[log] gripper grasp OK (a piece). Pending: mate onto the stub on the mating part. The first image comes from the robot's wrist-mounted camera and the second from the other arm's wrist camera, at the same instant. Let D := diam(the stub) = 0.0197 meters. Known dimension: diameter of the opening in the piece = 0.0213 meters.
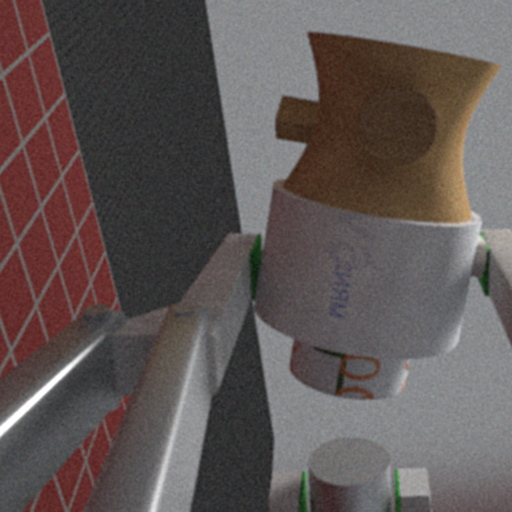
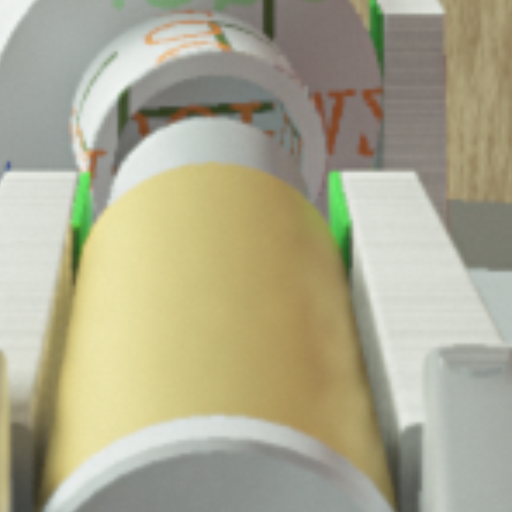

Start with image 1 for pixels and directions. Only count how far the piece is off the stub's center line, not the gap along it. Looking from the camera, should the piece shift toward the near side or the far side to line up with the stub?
Far side
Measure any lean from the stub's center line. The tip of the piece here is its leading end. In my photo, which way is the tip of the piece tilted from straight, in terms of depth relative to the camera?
Toward the camera
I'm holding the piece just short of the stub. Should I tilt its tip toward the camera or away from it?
Away from the camera.
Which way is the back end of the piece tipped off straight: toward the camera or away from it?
The back end is tipped away from the camera.
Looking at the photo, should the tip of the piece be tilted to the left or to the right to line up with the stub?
To the right.
